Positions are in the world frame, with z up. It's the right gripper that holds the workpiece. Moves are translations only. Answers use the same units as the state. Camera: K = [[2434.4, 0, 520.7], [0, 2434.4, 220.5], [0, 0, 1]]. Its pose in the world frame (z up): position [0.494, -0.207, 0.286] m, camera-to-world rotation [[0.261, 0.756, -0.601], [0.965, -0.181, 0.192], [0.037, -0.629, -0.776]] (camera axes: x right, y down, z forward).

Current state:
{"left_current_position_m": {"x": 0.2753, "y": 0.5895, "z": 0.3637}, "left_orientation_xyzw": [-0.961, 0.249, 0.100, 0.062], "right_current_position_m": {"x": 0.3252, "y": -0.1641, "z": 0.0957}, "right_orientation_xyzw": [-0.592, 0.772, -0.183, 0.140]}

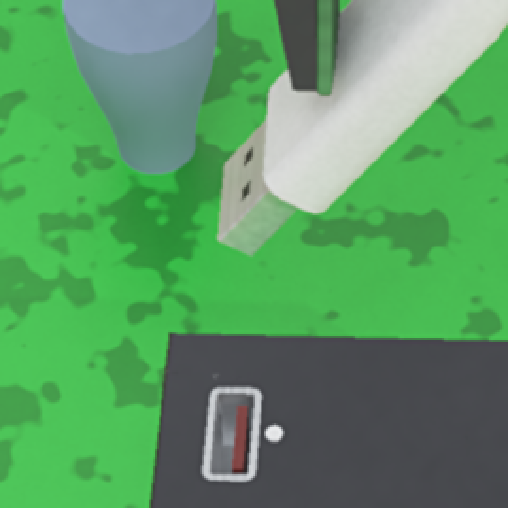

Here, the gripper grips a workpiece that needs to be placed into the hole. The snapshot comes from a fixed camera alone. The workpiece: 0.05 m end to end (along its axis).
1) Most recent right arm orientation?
[-0.592, 0.772, -0.183, 0.140]

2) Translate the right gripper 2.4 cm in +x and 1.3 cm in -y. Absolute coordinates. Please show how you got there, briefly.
Now at {"x": 0.3252, "y": -0.1641, "z": 0.0957}
Move by {"x": 0.0240, "y": -0.0130, "z": 0.0000}
x: 0.3252 + 0.0240 = 0.3492
y: -0.1641 - 0.0130 = -0.1771
z: 0.0957 + 0.0000 = 0.0957
=> {"x": 0.3492, "y": -0.1771, "z": 0.0957}

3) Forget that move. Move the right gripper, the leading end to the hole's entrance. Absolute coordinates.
{"x": 0.3243, "y": -0.1670, "z": 0.0505}
